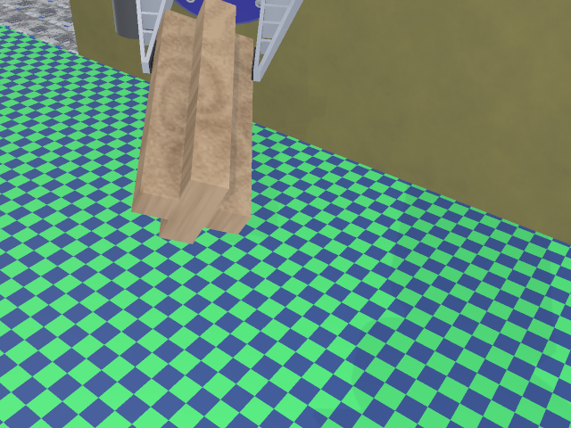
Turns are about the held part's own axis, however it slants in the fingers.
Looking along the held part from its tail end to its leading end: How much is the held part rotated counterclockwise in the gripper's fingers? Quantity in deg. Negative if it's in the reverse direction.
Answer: 21.7
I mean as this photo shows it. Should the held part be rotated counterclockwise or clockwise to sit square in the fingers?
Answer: counterclockwise
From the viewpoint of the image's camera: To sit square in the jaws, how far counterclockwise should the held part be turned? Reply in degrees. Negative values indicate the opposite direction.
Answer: 21.7
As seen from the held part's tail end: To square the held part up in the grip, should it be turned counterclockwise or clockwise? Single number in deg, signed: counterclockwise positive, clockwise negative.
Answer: -21.7
